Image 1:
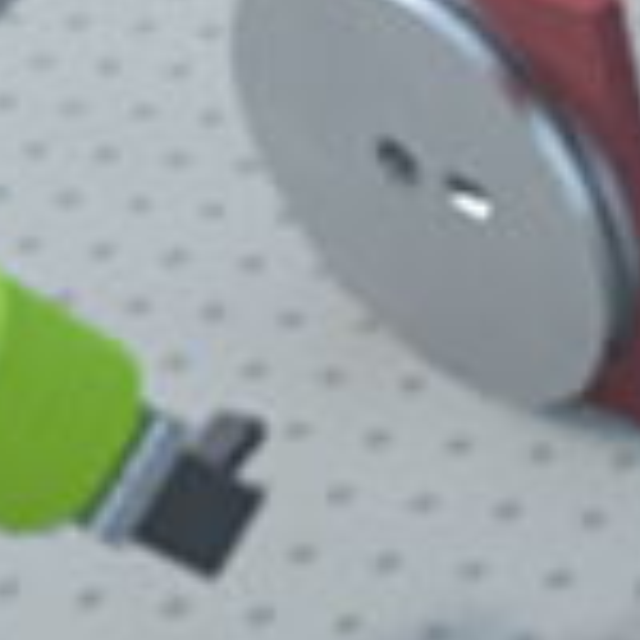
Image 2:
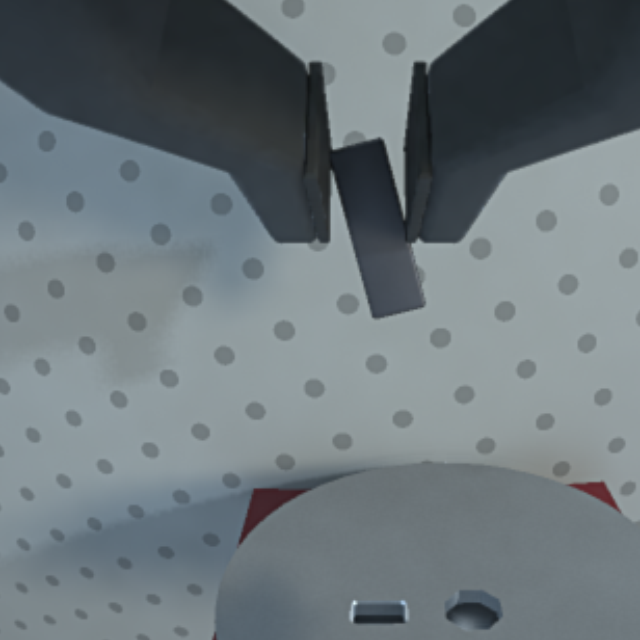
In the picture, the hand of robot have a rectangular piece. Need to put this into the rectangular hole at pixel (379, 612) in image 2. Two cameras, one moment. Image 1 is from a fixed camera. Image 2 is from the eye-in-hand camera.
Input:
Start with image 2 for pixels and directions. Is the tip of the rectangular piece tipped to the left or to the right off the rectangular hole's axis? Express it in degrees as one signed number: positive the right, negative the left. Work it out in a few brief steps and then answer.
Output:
Tip at [399, 310]
20 mm back along its center line: [368, 193]
If it were straight, that would be at [401, 190]
The difference has a component of 32.5 px to the left
At about 6.3 px/mm, that's 32.5 / 6.3 = 5.2 mm
Its tail end leans asin(5.2 / 20) = 15° that way, so its tip points to the right
=> 15
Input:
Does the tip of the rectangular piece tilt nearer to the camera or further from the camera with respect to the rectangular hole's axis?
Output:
nearer
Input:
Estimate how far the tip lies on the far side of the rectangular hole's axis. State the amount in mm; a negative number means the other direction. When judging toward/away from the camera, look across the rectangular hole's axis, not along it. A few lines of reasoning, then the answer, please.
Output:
Image 2: tip at [399, 310], rectangular hole at [379, 612]
Image 1: tip at [245, 421], rectangular hole at [465, 192]
Let g be the gap along the axis, d the offset away from image 2's camera, and s the offset to the right in image 2
s ≈ 2.5 mm
In image 2 it looks 48.2 mm out along the axis: 0.68 g + 0.73 d - 0.01 s = 48.2
In image 1 it looks 11.0 mm across the axis (down is positive): 0.76 d - 0.65 s = 11.0
Solving: g = 53.1 mm, d = 16.6 mm
=> 16.6
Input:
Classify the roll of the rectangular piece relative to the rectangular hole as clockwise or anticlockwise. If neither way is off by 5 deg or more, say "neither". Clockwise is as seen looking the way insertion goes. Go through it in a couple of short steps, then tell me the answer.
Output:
Across its tip, its midline runs from [376, 316] to [422, 304]
Matched to the rectangular hole, that would run from [376, 316] to [422, 304]
So it's rolled about 0°
=> neither
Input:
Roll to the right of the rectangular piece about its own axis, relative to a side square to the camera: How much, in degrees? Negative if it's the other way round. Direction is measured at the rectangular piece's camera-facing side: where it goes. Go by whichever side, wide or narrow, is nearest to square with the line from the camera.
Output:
-2
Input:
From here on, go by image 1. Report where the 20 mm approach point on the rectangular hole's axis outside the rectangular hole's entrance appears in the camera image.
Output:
[380, 249]
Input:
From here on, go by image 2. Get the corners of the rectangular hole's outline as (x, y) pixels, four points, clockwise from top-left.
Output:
[353, 602], [404, 602], [406, 621], [352, 622]
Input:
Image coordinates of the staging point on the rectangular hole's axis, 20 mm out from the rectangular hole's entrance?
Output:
[380, 531]
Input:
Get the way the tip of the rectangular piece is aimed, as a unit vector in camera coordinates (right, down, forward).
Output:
[0.26, 0.94, 0.23]
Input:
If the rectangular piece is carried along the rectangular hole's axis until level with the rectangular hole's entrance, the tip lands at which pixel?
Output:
[393, 554]
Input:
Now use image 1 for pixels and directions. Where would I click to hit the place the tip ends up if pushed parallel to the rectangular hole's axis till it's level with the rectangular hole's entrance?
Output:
[474, 262]
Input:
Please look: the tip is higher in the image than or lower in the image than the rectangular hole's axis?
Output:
lower
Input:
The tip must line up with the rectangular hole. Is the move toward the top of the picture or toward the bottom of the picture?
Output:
up
